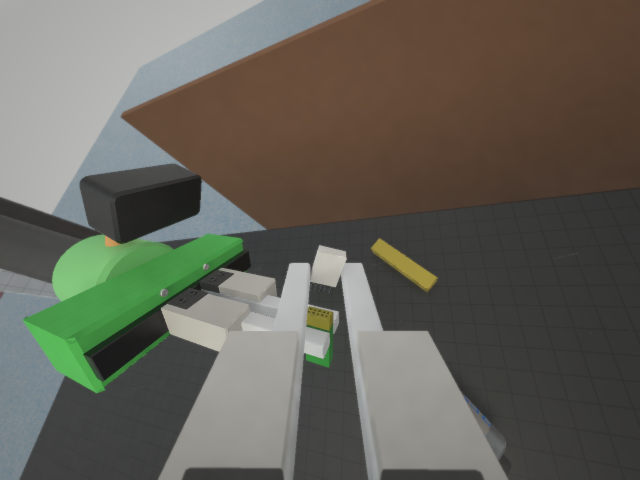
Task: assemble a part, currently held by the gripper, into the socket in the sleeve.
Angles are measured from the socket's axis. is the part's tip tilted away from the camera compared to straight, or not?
yes

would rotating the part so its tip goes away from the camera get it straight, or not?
no

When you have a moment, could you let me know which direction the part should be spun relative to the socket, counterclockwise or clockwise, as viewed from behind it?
Clockwise

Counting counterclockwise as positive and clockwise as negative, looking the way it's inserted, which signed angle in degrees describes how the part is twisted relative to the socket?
21°

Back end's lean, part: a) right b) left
a

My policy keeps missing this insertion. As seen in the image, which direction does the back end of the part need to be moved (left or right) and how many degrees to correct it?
Left, 15 degrees

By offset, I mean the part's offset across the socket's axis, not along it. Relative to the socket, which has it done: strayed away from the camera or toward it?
away

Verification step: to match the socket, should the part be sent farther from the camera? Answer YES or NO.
NO
